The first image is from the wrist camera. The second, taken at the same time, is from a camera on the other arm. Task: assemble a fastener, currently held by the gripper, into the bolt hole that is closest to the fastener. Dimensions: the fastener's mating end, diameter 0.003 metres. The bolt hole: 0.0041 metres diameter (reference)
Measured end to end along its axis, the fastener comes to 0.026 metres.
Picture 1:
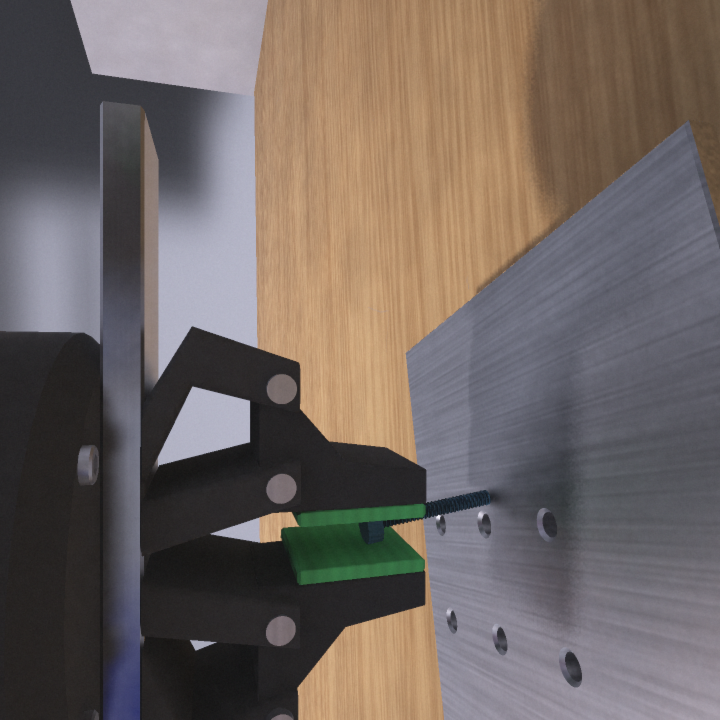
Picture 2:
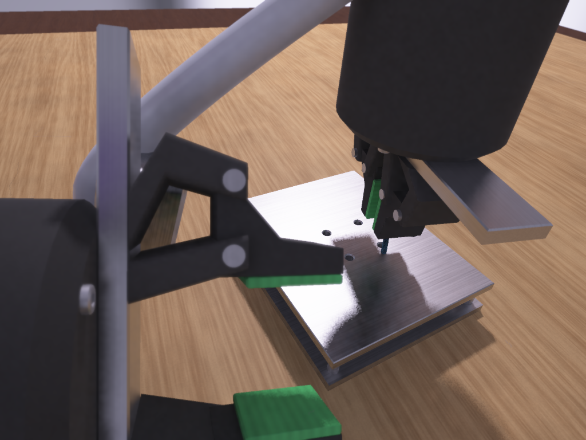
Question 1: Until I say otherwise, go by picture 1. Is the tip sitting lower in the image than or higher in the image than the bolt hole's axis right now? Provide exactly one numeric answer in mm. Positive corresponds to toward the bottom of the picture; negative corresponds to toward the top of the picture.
-5.1
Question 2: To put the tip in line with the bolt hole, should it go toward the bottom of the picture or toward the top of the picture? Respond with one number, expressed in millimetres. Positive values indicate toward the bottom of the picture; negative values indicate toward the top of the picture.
5.1
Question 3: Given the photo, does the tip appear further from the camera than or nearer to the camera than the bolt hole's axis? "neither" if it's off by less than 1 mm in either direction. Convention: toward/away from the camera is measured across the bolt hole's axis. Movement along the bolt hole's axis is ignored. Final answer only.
Nearer
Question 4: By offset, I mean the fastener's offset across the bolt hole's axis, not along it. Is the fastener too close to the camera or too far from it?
Too close
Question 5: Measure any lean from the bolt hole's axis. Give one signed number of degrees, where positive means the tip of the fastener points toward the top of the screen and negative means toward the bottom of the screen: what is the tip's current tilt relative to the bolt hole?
7
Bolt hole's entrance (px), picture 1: (484, 524)
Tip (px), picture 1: (487, 497)
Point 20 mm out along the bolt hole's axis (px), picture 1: (390, 533)
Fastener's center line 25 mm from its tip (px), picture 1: (366, 523)
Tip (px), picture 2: (383, 252)
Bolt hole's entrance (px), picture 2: (382, 245)
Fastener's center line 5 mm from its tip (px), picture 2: (385, 244)
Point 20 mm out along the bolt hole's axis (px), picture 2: (389, 214)
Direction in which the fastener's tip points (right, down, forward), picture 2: [-0.03, 0.86, 0.51]
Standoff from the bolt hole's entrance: 0.3 mm
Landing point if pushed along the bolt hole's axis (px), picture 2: (383, 253)
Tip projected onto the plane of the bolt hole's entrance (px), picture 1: (488, 496)
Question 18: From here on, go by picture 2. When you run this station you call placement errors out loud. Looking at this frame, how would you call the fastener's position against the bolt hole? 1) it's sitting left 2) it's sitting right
2
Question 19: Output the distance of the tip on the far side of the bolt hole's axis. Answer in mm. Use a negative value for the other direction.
-5.9
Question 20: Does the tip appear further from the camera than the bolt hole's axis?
No
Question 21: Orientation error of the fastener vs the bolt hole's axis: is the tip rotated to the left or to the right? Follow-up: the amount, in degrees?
Right, 4 degrees
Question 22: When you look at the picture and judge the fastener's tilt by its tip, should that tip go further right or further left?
The tip should go further left.
